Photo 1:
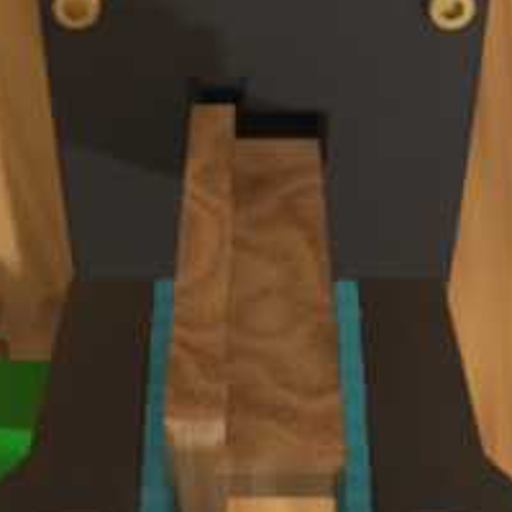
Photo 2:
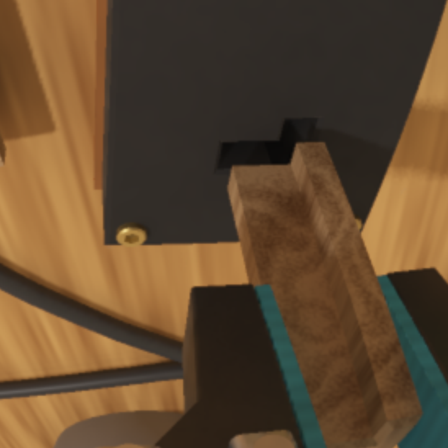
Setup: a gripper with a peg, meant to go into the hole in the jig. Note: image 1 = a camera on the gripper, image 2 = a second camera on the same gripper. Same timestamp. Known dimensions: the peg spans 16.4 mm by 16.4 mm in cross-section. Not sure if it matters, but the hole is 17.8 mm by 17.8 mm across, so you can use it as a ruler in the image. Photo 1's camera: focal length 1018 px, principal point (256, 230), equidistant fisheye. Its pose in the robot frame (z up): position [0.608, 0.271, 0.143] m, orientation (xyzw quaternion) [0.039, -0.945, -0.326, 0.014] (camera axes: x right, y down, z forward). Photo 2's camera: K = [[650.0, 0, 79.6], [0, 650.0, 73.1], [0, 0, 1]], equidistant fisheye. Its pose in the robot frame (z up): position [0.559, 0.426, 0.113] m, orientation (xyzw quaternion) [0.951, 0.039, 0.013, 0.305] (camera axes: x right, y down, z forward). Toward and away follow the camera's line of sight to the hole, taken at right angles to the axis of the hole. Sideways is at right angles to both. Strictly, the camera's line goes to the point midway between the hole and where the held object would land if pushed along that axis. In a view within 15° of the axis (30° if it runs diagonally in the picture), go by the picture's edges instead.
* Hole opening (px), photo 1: (257, 136)
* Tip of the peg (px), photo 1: (256, 153)
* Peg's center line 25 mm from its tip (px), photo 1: (256, 274)
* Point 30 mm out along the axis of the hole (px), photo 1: (257, 279)
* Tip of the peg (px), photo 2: (271, 172)
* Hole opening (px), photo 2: (265, 157)
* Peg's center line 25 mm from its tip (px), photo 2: (303, 280)
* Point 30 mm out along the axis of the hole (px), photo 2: (303, 284)
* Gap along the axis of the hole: 4.1 mm
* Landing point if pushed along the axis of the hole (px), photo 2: (266, 157)
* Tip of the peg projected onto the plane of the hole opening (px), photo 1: (256, 136)
